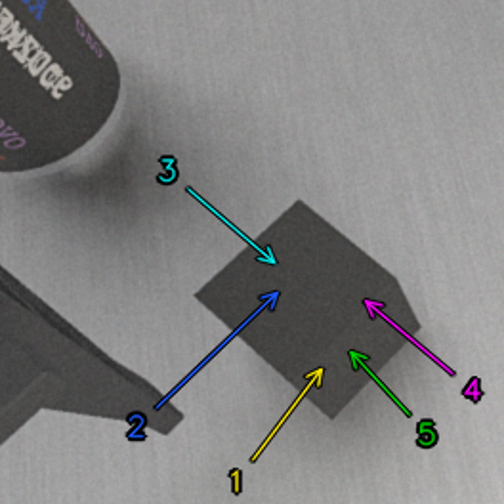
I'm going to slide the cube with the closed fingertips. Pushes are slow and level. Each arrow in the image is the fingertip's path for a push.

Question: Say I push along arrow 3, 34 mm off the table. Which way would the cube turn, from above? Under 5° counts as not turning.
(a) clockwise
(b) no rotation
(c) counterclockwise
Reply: b
